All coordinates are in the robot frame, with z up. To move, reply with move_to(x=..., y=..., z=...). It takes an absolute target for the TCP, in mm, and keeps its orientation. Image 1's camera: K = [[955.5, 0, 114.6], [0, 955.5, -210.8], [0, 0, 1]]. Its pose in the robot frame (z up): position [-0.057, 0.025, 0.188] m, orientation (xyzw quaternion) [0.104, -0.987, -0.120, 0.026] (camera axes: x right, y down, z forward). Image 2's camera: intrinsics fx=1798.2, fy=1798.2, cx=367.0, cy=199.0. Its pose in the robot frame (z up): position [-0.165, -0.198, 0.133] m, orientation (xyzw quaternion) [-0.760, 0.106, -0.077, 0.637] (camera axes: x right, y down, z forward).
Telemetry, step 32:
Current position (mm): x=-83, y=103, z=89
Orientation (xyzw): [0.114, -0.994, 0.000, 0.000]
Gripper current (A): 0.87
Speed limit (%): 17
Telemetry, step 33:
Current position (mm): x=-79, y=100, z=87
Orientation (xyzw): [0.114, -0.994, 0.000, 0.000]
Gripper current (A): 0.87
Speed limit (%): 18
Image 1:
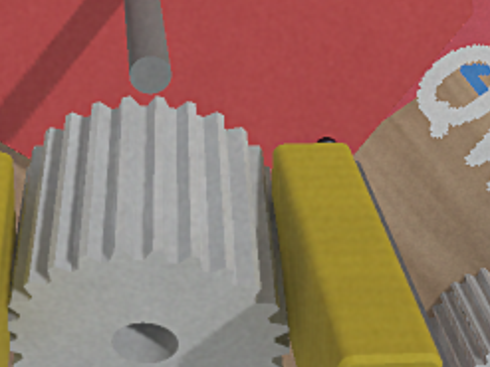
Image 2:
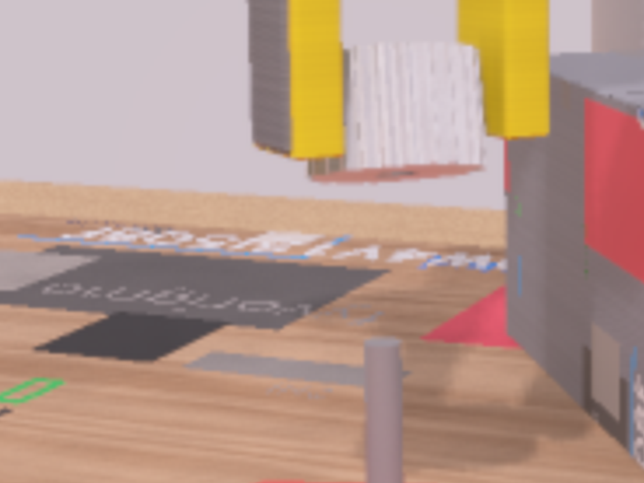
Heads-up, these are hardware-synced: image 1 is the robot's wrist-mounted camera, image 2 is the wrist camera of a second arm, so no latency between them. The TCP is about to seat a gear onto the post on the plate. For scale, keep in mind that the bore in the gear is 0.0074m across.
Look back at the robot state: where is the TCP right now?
x=-79, y=100, z=87

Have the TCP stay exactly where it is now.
move_to(x=-79, y=100, z=87)
